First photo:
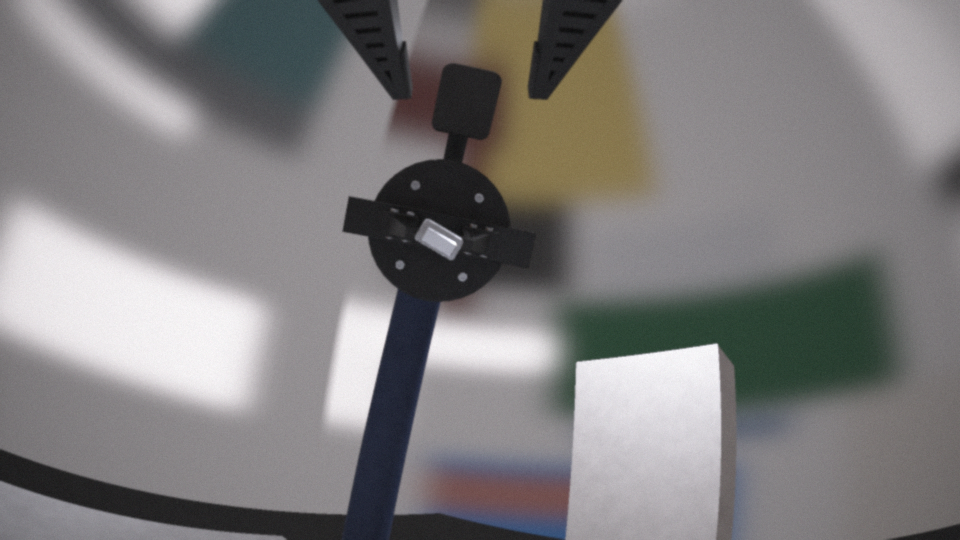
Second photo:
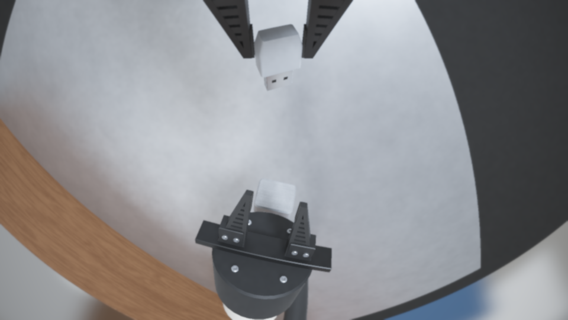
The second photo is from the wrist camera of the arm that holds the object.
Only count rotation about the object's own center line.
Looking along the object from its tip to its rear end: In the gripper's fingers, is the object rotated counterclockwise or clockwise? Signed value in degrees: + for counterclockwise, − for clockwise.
-19
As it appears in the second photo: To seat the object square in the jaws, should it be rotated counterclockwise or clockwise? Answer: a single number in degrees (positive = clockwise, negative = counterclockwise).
19
